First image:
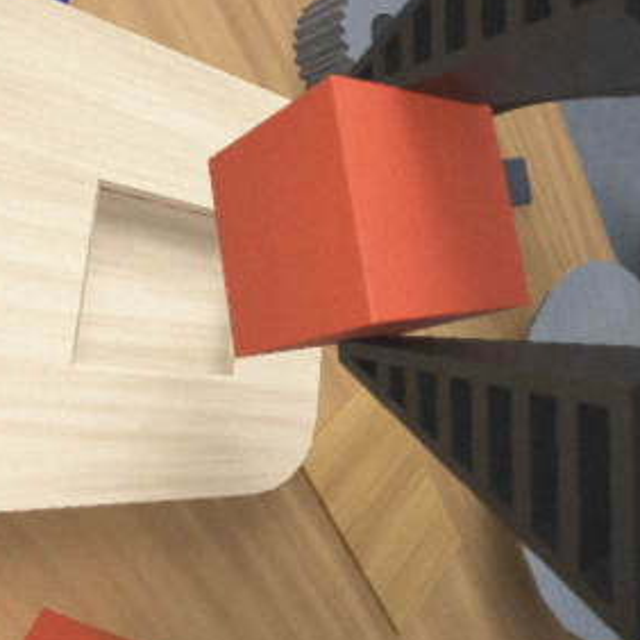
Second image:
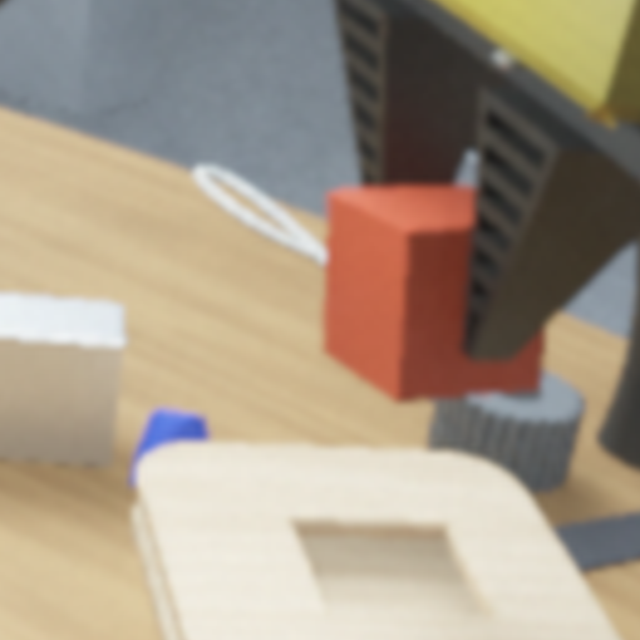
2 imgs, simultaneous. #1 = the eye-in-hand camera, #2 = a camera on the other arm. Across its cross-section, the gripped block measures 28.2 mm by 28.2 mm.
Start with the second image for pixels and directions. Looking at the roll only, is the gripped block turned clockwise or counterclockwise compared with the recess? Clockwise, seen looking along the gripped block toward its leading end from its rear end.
Counterclockwise
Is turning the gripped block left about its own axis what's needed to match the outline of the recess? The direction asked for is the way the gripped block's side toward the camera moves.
Yes
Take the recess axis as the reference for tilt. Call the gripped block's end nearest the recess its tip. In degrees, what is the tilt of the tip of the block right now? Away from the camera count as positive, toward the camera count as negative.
-5°
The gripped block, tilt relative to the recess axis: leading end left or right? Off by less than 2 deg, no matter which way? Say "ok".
Right
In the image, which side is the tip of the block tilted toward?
Right
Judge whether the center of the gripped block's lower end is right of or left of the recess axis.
Left
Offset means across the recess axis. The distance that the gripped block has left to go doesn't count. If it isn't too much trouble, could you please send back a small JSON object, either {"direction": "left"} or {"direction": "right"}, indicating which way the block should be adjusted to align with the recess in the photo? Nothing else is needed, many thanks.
{"direction": "right"}
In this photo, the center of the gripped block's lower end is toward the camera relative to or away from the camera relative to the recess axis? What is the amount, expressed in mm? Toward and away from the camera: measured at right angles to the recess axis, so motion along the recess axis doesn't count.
Away, 1.8 mm
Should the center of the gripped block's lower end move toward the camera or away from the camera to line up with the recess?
Toward
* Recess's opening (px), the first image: [173, 286]
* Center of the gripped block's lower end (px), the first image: [304, 254]
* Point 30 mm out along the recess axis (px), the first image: [268, 272]
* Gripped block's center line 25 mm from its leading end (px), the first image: [416, 209]
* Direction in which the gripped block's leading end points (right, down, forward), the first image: [-0.67, 0.23, 0.70]
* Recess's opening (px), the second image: [393, 565]
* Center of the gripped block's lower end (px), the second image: [429, 370]
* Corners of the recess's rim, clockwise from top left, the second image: [292, 519], [447, 524], [498, 615], [331, 612]
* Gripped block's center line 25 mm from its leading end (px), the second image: [438, 230]
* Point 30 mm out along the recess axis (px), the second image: [424, 420]
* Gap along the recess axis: 38.7 mm
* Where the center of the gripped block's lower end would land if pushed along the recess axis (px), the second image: [390, 559]
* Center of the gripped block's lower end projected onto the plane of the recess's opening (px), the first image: [174, 275]
